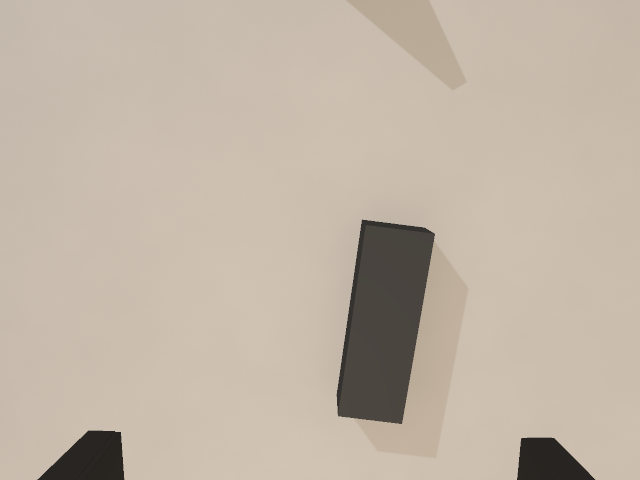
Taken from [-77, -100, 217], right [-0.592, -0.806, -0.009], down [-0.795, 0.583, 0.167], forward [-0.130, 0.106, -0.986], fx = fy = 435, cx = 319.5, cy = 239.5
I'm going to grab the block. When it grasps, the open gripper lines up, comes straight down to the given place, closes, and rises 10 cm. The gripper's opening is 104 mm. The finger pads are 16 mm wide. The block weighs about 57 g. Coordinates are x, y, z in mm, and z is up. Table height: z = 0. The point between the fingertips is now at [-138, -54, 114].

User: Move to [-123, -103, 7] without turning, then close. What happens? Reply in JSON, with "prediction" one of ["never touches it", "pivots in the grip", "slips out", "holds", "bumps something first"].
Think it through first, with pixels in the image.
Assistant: Open fingertips: [277, 239] and [489, 242]
Their height above the table: 7 mm
Way in: clear.
The fingers overlap it by 14 mm from their tips.
Width at the pads: 32 mm
Once gripped, the pads press on it head-on.
Weight: about 57 g
Center of mass: [381, 320], 41 mm horizontally from the middle of where it's gripped
The pads can hold that.
Answer: {"prediction": "holds"}

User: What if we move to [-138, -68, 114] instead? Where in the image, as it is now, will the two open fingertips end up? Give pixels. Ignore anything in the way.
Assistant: [163, 430] and [562, 436]

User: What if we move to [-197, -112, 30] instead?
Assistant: [386, 364] and [613, 367]
